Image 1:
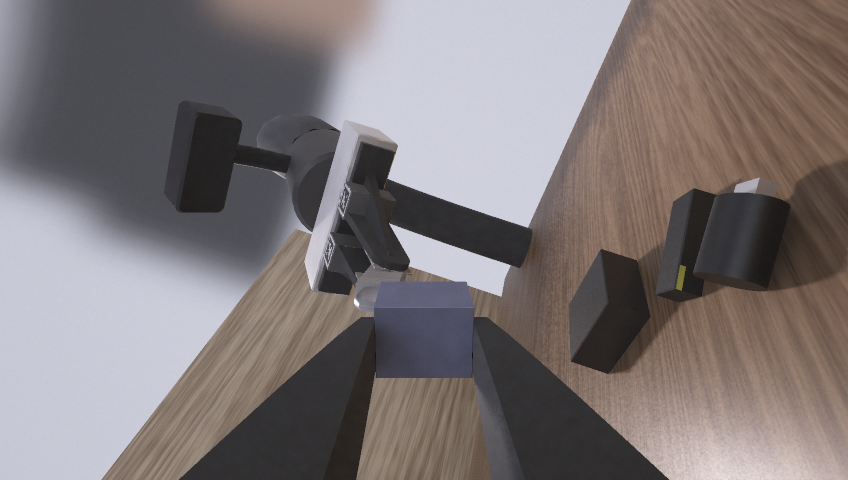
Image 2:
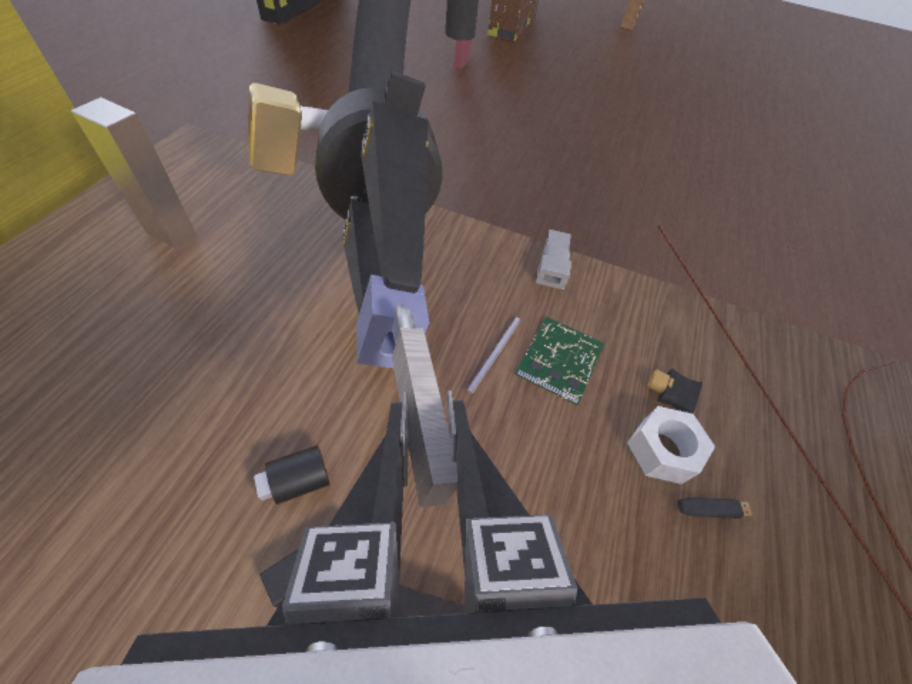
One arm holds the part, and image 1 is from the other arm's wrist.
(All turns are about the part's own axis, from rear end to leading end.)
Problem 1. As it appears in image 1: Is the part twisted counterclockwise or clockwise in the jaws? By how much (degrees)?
Counterclockwise, 15 deg
